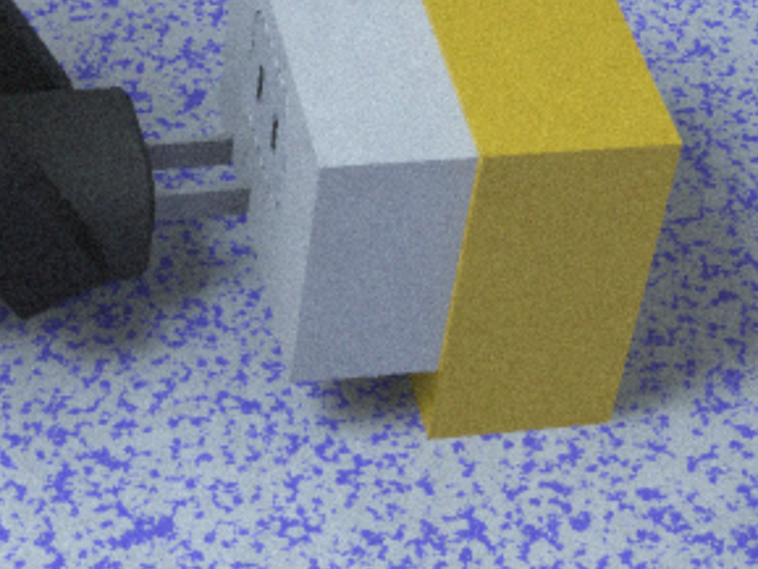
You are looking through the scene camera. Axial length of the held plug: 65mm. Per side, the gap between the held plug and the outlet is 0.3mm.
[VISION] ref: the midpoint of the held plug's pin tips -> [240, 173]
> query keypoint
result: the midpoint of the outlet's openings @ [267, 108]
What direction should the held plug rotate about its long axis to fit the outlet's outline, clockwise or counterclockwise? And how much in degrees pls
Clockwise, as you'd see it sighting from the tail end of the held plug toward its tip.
1.0 degrees counterclockwise

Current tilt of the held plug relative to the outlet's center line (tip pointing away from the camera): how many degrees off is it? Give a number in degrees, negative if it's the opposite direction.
+3.7

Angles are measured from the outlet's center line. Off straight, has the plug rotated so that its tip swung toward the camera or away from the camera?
Away from the camera

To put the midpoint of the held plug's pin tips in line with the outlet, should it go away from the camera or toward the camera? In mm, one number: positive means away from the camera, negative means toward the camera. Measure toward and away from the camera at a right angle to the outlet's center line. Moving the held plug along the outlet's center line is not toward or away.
-24.4

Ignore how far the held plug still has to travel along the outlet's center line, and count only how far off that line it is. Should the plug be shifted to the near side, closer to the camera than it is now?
Yes

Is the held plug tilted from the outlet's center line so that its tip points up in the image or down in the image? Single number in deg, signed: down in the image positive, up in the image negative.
-1.0
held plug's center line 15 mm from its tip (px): [157, 180]
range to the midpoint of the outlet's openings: 42.4 cm
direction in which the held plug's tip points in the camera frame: [0.94, -0.06, 0.32]
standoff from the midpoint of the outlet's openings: 0.6 mm
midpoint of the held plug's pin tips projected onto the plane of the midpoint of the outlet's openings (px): [243, 173]
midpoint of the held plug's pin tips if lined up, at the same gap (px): [263, 108]
